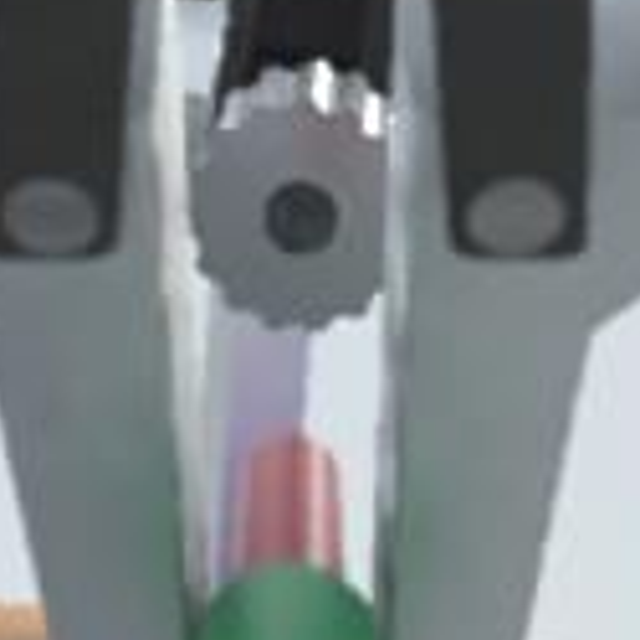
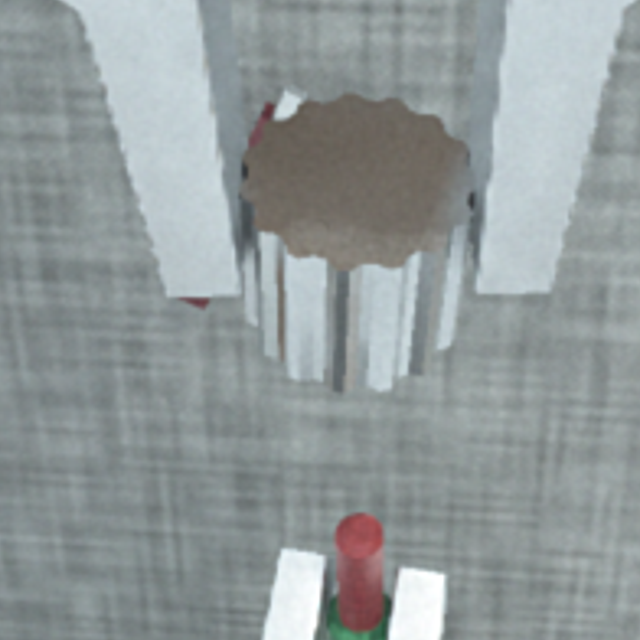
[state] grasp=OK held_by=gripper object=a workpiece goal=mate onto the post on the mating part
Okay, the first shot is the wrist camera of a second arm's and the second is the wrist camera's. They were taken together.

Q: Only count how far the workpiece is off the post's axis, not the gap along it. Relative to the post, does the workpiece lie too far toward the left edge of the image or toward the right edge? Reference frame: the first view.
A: It lies too far toward the right edge.
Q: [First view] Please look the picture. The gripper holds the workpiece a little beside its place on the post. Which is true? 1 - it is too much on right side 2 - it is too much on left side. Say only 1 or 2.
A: 1
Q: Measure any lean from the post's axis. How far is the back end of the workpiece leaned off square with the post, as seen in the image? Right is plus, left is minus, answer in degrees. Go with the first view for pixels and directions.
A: 2°
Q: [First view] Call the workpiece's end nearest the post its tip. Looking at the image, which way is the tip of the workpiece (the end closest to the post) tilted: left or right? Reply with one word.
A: left
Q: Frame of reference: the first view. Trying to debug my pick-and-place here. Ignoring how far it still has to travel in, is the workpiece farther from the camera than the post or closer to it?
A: Closer
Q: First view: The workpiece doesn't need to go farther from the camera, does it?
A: Yes, it does.
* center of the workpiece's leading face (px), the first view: [300, 218]
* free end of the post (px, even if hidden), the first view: [290, 474]
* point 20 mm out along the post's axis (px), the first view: [292, 394]
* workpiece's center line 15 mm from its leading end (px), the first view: [306, 187]
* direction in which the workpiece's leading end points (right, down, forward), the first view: [-0.04, 0.44, -0.90]
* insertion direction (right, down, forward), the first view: [0.00, 0.45, -0.90]
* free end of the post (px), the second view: [359, 530]
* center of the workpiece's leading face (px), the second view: [353, 302]
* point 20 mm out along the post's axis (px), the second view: [357, 468]
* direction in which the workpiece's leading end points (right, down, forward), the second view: [-0.04, 0.66, 0.75]
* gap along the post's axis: 67 mm
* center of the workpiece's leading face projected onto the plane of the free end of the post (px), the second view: [359, 555]
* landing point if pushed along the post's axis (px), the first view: [300, 424]
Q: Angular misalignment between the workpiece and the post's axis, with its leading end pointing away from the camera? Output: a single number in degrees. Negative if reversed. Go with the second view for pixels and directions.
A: 0
